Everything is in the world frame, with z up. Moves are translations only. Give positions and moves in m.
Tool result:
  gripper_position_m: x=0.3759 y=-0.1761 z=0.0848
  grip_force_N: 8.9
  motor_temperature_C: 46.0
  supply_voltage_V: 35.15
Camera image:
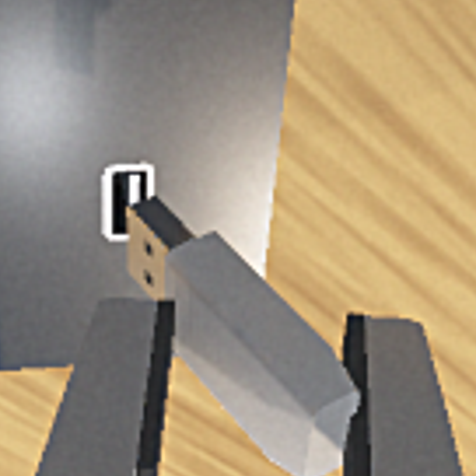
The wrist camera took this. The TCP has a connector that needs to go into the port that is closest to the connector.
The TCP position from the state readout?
x=0.3759 y=-0.1761 z=0.0848
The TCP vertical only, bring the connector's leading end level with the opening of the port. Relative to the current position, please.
x=0.0000 y=0.0000 z=-0.0180
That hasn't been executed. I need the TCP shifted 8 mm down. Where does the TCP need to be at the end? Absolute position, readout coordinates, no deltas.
x=0.3759 y=-0.1761 z=0.0768
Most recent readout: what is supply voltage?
35.15 V
